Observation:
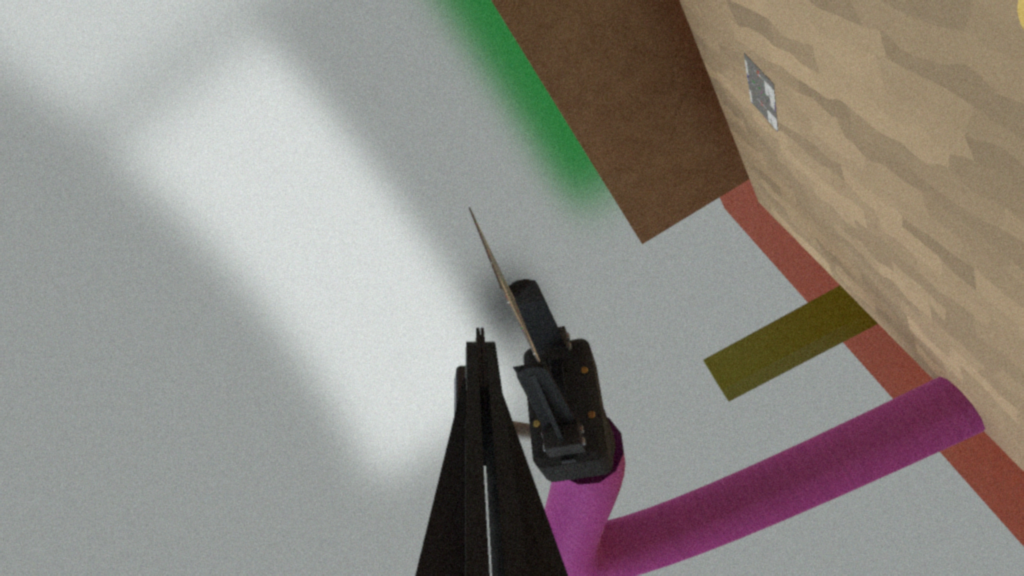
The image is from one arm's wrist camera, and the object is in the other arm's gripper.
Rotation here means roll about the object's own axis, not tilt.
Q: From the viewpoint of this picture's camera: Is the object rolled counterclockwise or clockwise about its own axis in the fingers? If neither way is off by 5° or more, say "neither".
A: Counterclockwise
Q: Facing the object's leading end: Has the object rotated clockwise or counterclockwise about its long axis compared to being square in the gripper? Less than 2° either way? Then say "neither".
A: Counterclockwise
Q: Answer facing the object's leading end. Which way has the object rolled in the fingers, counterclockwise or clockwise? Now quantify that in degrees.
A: 14.3° counterclockwise
